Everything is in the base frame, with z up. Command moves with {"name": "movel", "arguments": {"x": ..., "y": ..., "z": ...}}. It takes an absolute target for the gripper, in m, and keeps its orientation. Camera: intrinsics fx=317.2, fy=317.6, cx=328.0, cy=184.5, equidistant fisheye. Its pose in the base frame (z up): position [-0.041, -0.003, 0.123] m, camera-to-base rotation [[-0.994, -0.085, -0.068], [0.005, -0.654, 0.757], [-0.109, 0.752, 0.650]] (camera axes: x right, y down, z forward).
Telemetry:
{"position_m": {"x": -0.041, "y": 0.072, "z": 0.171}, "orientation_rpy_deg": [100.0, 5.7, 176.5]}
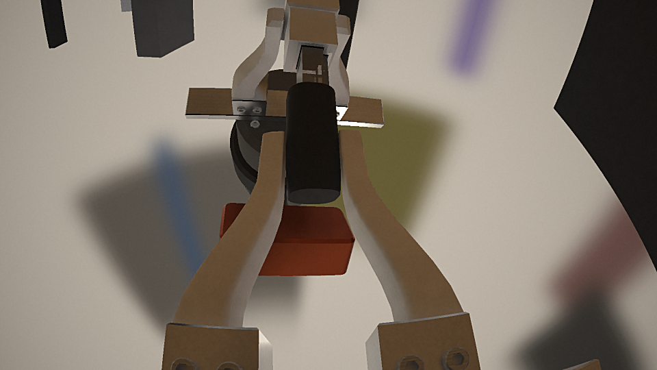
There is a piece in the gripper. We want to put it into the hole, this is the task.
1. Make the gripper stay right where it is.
{"name": "movel", "arguments": {"x": -0.041, "y": 0.072, "z": 0.171}}
